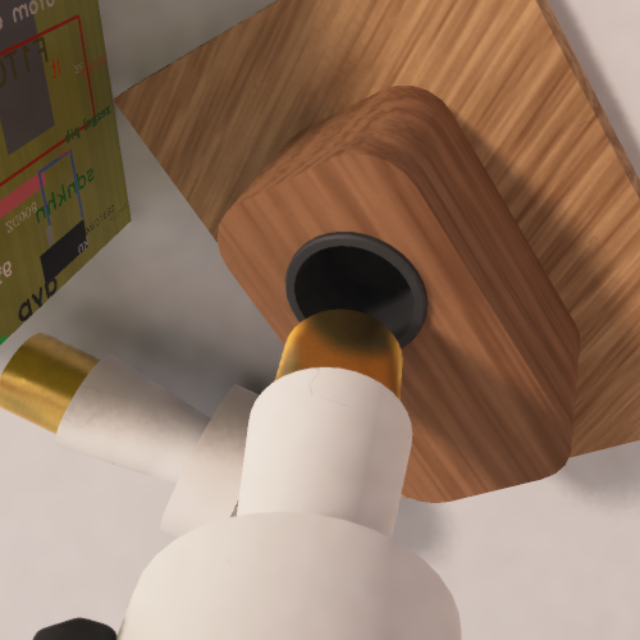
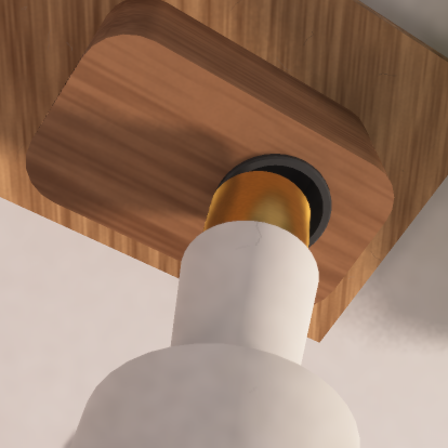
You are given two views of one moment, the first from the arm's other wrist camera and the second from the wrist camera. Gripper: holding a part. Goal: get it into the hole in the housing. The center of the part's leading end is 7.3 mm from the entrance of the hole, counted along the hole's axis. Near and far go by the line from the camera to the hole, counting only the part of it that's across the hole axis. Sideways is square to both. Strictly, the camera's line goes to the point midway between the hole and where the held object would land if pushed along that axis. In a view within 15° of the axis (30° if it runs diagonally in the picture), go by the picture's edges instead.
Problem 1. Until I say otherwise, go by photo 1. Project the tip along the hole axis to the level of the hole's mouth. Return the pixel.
[357, 327]

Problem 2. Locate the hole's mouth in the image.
[353, 299]

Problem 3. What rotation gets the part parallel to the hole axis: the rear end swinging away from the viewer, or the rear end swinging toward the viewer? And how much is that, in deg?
Away, 6°

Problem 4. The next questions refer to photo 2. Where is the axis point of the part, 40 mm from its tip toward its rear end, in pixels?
[228, 402]

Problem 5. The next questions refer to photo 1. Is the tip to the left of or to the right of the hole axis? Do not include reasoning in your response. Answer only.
Right

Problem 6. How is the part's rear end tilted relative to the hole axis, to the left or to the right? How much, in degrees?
Right, 10°

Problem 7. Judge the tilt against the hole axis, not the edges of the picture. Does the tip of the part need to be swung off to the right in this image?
Yes.

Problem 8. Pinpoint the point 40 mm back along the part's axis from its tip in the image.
[305, 582]

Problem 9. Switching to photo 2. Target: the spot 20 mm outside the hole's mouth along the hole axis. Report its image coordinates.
[281, 273]

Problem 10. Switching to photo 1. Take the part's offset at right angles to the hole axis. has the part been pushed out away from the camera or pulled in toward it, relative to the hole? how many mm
pushed out away from the camera, 4.9 mm

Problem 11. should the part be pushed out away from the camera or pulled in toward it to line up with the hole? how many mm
pulled in toward the camera, 4.9 mm

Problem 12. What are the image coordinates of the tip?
[343, 356]

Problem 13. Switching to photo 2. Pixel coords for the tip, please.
[260, 210]

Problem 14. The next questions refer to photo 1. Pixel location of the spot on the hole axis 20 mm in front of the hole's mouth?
[311, 383]

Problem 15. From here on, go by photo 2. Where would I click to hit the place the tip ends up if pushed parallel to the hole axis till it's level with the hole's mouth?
[258, 190]

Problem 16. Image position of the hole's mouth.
[272, 211]

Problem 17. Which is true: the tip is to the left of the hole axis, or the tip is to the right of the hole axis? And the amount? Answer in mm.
Left, 2.2 mm

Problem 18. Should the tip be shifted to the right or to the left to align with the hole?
Right

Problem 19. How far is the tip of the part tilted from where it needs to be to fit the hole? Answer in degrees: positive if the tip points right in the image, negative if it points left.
+10°

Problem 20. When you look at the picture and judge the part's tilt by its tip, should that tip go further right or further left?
The tip should go further left.
